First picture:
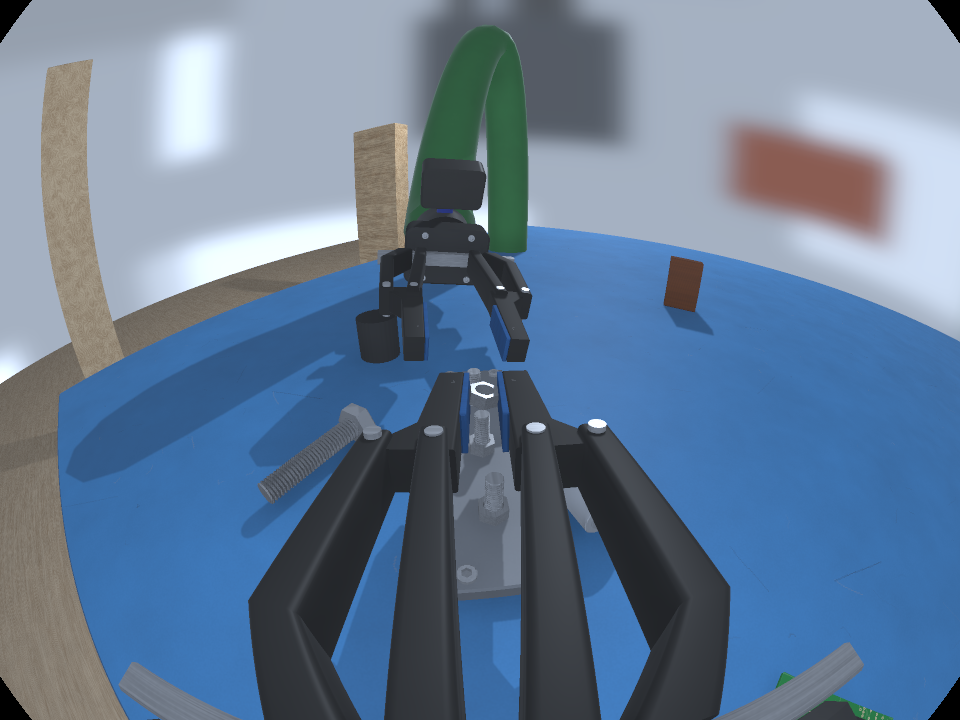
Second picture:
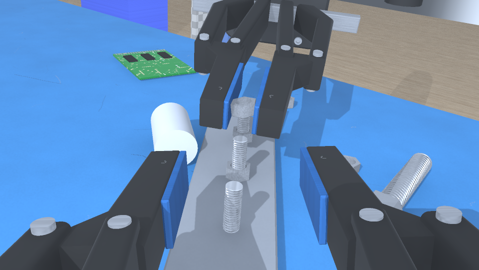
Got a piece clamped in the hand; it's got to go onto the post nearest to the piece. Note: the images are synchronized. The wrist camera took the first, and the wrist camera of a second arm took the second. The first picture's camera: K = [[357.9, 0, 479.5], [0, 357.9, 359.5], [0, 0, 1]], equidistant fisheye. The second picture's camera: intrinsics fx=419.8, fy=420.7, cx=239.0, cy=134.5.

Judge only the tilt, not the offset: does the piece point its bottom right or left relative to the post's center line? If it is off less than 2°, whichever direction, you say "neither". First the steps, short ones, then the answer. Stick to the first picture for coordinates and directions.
Bottom at (482, 401)
10 mm back along its center line: (487, 377)
If it were straight, that would be at (482, 377)
The difference has a component of 4.4 px right
At about 2.97 px/mm, that's 4.4 / 2.97 = 1.5 mm
Its top leans asin(1.5 / 10) = 9° that way, so its bottom points left
Answer: Left
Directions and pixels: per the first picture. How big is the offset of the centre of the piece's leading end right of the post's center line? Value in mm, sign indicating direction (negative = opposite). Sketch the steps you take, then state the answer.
Bottom at (482, 401), post at (482, 413)
Gap along the axis ≈ 8.9 mm
Pushed straight on, it lands at (482, 422)
Its miss has a component of 0.2 px right
Scale that way ≈ 2.7 px/mm
Offset = 0.2 / 2.7 = 0.1 mm
Answer: 0.1
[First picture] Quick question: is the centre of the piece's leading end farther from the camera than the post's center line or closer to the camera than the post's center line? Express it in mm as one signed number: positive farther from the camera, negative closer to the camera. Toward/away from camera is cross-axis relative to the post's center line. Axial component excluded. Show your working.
The first picture: bottom at (482, 401), post at (482, 413)
The second picture: bottom at (244, 113), post at (240, 138)
Let g be the gap along the axis, d the offset away from the first picture's camera, and s the offset to the right in the first picture
s ≈ 0.1 mm
In the first picture it looks 4.2 mm out along the axis: 0.81 g + 0.58 d = 4.2
In the second picture it looks 10.3 mm out along the axis: 0.89 g - 0.46 d + 0.07 s = 10.3
Solving: g = 8.9 mm, d = -5.2 mm
Answer: -5.2
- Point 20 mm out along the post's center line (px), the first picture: (482, 367)
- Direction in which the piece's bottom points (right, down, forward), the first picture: [-0.15, 0.88, 0.44]
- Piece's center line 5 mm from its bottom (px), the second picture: (243, 101)
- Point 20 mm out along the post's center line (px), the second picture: (244, 91)
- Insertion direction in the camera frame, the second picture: [-0.07, 0.89, 0.45]
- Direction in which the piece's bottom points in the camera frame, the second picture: [0.08, 0.90, 0.43]
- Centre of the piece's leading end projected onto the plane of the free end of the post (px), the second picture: (242, 133)
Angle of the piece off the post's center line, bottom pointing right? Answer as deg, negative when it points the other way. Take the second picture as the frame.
9
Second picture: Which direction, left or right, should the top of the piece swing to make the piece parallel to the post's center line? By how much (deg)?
Right, 9°
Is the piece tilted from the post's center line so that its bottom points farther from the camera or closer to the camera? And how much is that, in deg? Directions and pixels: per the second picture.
Closer, 1°
